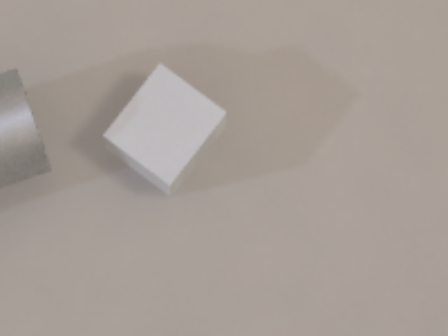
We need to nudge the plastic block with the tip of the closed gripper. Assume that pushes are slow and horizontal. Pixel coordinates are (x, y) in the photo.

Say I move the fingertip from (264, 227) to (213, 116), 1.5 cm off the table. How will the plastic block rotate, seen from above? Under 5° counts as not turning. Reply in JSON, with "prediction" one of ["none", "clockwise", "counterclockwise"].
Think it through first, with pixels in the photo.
In the photo, it goes mostly up.
The center of mass is at (165, 130).
The push's line passes right of the center of mass.
Pushing up, right of the center of mass, turns it counterclockwise.
Answer: {"prediction": "counterclockwise"}
